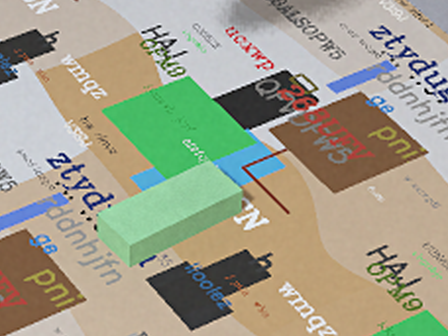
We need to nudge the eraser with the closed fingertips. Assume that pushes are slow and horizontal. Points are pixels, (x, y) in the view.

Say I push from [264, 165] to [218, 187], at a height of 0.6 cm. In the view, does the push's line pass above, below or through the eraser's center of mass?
Through it

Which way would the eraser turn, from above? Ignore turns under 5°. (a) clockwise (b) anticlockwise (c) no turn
c
